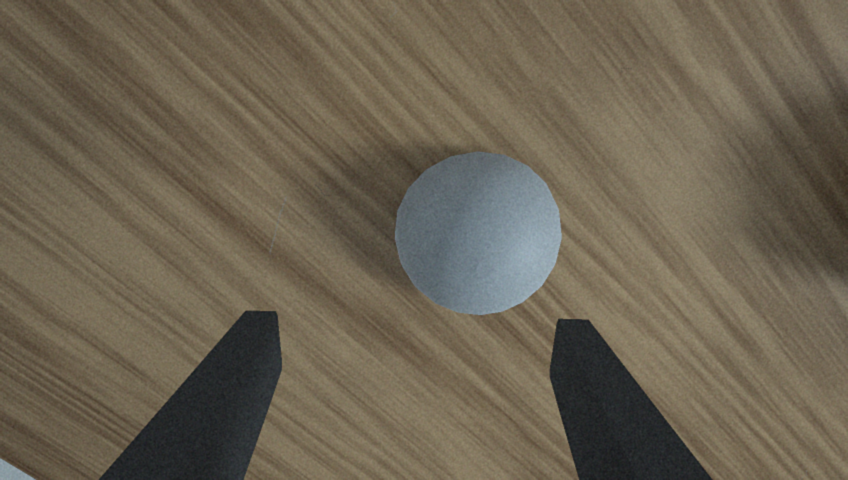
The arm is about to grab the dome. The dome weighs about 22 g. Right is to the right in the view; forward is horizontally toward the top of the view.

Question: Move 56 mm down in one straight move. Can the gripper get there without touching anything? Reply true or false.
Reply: false

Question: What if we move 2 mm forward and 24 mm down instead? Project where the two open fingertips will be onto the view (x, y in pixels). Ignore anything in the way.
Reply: (303, 277) and (533, 283)

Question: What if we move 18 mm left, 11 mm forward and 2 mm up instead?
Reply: (177, 300) and (468, 307)
